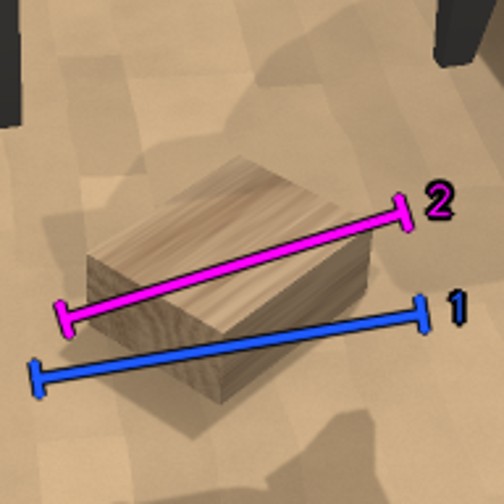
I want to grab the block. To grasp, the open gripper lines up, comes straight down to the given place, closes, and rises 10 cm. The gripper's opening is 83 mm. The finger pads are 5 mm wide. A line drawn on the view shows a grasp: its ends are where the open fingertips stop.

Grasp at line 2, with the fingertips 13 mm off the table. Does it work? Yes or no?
Yes
